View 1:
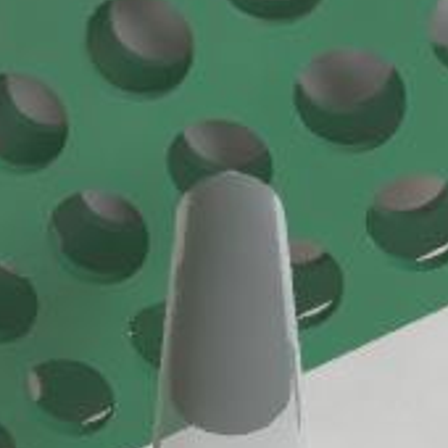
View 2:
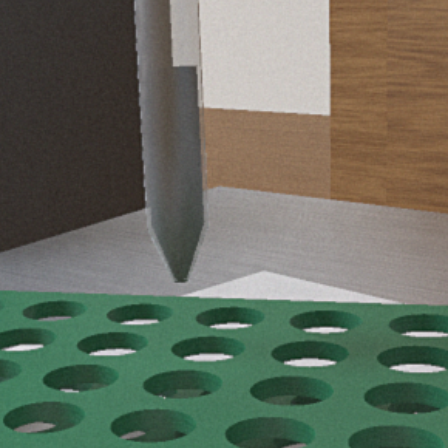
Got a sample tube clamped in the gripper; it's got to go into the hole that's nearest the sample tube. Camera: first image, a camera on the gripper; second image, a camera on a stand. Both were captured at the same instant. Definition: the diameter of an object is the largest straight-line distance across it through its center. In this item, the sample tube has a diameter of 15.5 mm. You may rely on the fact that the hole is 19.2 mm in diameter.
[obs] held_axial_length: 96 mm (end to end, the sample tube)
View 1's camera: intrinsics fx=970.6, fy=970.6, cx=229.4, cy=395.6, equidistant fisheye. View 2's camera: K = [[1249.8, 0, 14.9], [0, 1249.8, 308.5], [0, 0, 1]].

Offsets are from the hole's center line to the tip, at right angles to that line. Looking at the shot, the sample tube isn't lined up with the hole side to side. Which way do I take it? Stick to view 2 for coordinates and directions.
Right
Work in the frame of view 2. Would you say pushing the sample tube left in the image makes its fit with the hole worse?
Yes
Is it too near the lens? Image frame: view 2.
Yes
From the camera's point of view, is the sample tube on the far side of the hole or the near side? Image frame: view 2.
The near side
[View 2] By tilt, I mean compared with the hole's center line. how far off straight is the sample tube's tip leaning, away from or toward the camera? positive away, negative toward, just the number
-5°
